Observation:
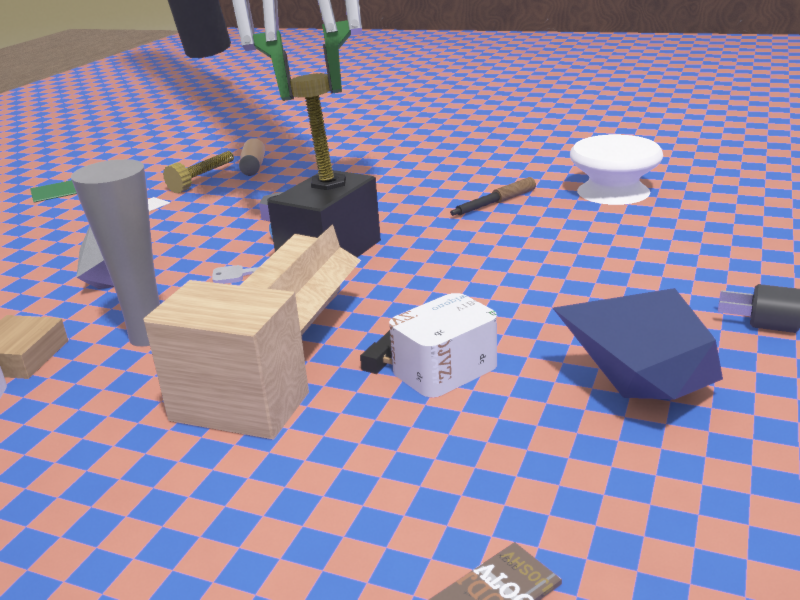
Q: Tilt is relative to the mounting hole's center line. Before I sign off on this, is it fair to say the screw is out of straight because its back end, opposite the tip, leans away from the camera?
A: Yes
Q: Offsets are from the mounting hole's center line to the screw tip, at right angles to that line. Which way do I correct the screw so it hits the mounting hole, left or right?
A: right
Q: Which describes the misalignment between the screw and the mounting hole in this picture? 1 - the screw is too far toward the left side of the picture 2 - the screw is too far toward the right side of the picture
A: 1
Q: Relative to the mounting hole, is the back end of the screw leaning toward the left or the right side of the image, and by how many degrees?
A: Toward the left side, 3 degrees
